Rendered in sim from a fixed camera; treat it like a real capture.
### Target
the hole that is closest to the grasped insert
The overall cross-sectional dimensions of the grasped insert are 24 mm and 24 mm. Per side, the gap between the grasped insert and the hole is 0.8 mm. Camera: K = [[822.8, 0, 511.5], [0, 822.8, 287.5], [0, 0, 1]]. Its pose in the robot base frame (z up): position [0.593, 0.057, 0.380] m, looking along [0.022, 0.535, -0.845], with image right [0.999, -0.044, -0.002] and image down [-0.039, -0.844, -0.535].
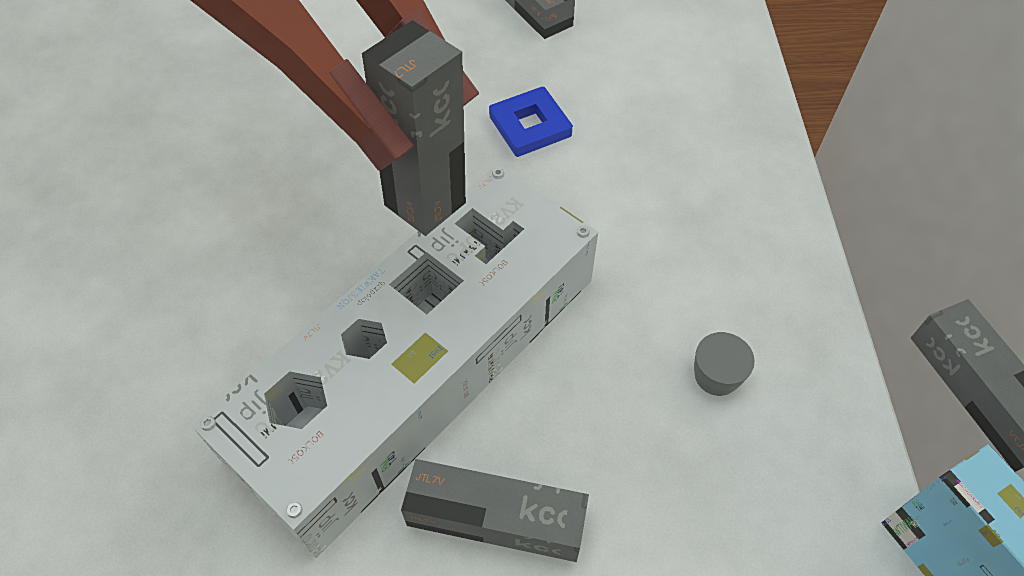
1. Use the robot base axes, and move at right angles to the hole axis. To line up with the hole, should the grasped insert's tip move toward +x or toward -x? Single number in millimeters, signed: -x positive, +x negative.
5.0

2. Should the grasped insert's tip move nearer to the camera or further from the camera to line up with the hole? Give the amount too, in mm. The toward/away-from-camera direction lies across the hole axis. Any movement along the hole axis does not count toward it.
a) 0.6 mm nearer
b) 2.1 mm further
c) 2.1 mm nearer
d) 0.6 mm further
b

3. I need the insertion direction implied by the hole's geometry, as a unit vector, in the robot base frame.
[0.00, 0.00, -1.00]

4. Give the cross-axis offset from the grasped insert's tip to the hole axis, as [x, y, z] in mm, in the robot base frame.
[-5.0, 1.5, 0.0]

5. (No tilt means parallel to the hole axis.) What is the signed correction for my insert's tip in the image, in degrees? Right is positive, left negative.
2°

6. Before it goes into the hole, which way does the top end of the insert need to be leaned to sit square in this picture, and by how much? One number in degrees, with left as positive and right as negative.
2°

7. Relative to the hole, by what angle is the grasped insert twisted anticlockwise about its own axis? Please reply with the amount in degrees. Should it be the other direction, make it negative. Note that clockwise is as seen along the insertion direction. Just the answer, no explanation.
0

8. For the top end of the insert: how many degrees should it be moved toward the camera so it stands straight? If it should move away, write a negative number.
+2°

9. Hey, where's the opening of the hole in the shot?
x=426, y=282

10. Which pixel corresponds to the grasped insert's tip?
x=425, y=204

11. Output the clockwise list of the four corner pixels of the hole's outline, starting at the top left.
x=388, y=284, x=426, y=251, x=464, y=280, x=426, y=314

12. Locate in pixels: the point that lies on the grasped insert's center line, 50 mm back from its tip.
x=417, y=116

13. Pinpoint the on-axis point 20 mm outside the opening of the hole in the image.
x=422, y=259

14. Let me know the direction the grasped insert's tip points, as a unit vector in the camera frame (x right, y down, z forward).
[-0.03, 0.56, 0.83]

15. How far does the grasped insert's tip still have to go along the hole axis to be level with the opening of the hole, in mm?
62.3 mm

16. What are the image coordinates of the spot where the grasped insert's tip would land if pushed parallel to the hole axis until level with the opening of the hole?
x=437, y=284
